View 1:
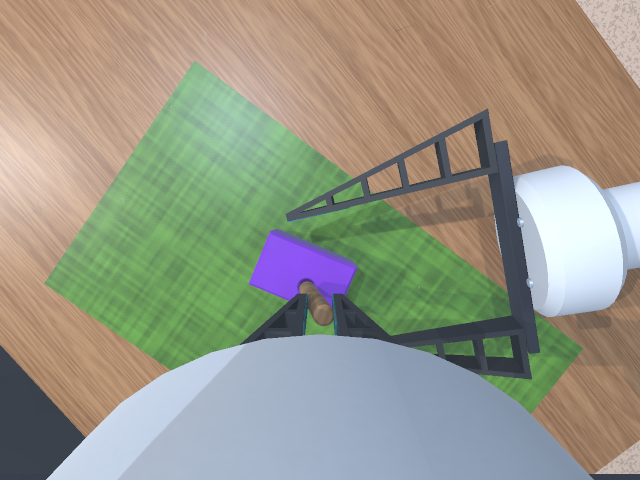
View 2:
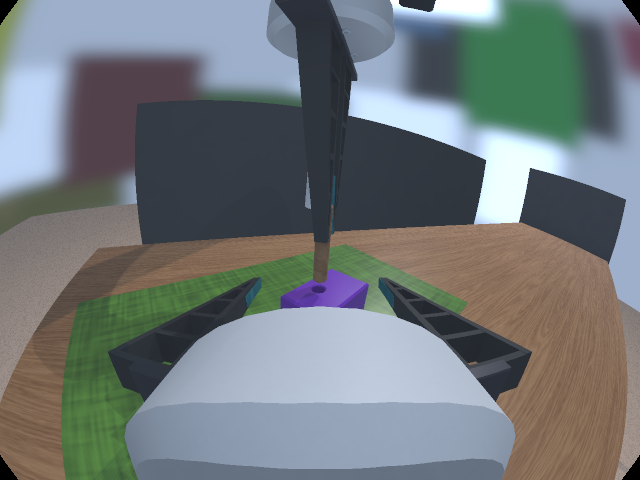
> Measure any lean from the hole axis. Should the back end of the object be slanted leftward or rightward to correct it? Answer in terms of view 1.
It should be slanted leftward.

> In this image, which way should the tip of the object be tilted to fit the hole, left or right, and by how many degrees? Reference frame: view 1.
Right, 10 degrees

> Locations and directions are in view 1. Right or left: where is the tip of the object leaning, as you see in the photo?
left
